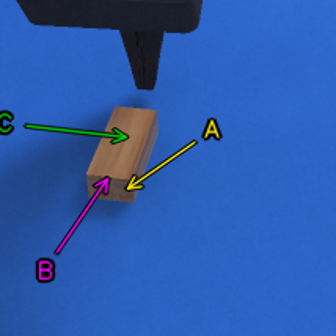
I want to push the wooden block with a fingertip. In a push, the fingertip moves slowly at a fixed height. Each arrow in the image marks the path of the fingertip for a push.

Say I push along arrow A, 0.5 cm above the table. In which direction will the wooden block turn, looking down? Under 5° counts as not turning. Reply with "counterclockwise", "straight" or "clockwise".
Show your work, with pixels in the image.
The push goes from (195, 142) to (128, 188).
In the image, it goes mostly left.
The center of mass is at (124, 152).
The push's line passes below the center of mass.
Pushing left, below the center of mass, turns it clockwise.
Answer: clockwise
